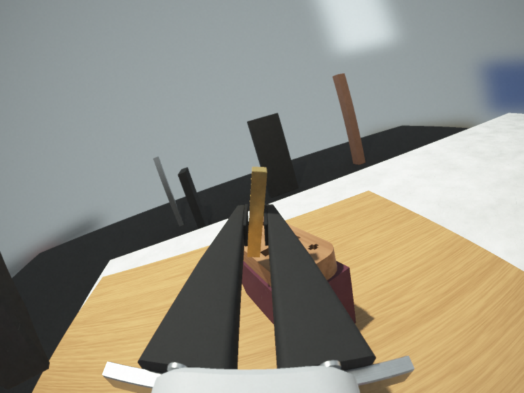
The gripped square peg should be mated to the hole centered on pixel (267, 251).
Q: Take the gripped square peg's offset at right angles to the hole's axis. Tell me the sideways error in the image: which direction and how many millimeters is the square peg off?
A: Left, 9 mm

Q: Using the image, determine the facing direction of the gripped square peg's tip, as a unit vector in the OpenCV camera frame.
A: [-0.07, 0.91, 0.42]

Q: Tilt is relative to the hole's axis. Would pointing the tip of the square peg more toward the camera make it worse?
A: No

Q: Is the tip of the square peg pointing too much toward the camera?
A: No

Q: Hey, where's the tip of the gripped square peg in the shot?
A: (253, 253)

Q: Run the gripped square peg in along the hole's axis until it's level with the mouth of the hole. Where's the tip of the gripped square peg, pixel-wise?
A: (257, 264)

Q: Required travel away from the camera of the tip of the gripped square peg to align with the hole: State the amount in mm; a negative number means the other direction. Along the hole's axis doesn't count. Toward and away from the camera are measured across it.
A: 12

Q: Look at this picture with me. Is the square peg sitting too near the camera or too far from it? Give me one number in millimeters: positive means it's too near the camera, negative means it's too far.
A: +12 mm

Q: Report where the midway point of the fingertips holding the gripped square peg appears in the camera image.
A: (255, 213)

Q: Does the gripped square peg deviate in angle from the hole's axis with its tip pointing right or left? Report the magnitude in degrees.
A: Left, 19 degrees

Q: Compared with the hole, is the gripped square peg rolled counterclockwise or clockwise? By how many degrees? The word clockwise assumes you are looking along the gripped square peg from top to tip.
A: Hard to tell from this view: probably between 44 degrees clockwise and 7 degrees clockwise. I'd look again from closer, or from another side.

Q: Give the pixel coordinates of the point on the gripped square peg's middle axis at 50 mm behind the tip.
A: (258, 179)

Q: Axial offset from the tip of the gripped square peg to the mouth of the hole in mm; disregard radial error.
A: 8 mm
